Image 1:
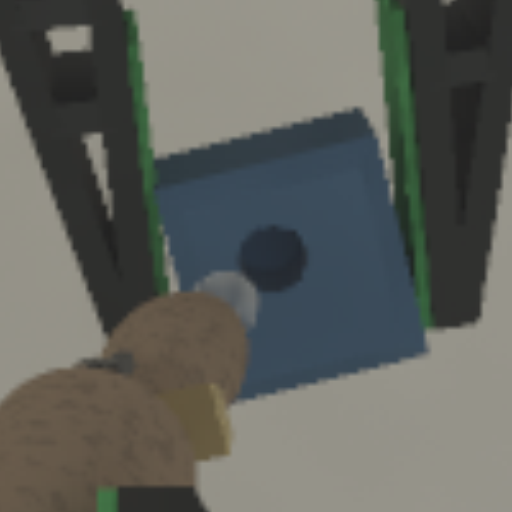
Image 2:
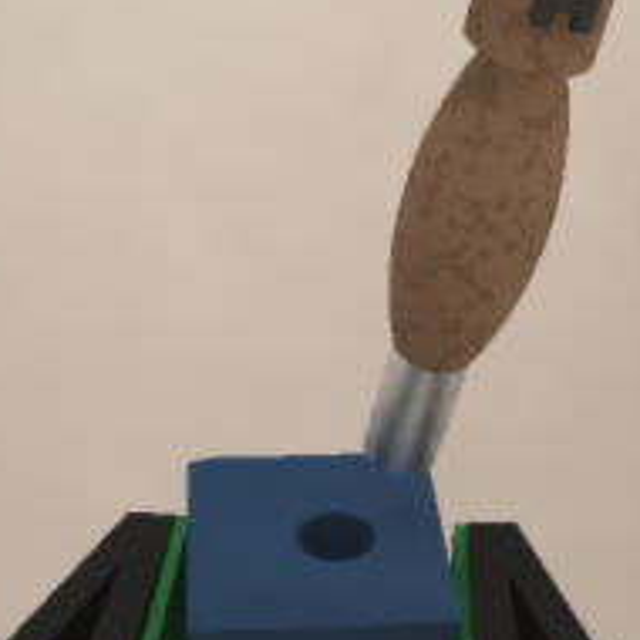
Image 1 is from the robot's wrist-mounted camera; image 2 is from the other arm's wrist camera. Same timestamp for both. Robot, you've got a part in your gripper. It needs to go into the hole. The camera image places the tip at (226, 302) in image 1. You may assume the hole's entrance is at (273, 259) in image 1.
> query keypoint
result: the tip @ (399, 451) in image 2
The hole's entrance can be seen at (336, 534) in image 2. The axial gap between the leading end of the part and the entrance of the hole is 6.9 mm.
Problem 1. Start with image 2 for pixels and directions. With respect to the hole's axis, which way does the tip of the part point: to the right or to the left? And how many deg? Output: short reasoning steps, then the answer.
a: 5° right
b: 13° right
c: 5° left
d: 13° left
Tip at (399, 451)
30 mm back along its center line: (516, 85)
If it were straight, that would be at (410, 64)
The difference has a component of 105.1 px to the right
At about 16.12 px/mm, that's 105.1 / 16.12 = 6.5 mm
Its rear end leans asin(6.5 / 30) = 13° that way, so its tip points to the left
=> d
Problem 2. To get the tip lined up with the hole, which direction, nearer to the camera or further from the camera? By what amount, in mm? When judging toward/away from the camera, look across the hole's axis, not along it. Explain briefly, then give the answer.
Image 2: tip at (399, 451), hole at (336, 534)
Image 1: tip at (226, 302), hole at (273, 259)
Let g be the gap along the axis, d the offset away from image 2's camera, and s the offset to the right in image 2
s ≈ 4.3 mm
In image 2 it looks 6.0 mm out along the axis: 0.76 g + 0.65 d - 0.02 s = 6.0
In image 1 it looks 2.3 mm out along the axis: 0.23 g + 0.96 d - 0.13 s = 2.3
Solving: g = 6.9 mm, d = 1.3 mm
=> nearer, 1.3 mm
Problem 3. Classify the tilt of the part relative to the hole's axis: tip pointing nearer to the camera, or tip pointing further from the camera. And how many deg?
further, 2°
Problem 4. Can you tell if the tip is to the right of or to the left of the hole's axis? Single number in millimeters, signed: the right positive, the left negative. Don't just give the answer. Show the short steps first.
Tip at (399, 451), hole at (336, 534)
Gap along the axis ≈ 6.9 mm
Pushed straight in, it lands at (396, 524)
Its miss has a component of 60.2 px to the right
Scale that way ≈ 13.93 px/mm
Offset = 60.2 / 13.93 = 4.3 mm
=> 4.3
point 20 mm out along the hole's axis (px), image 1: (289, 320)
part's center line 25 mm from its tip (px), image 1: (160, 383)
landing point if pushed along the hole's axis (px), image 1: (222, 282)
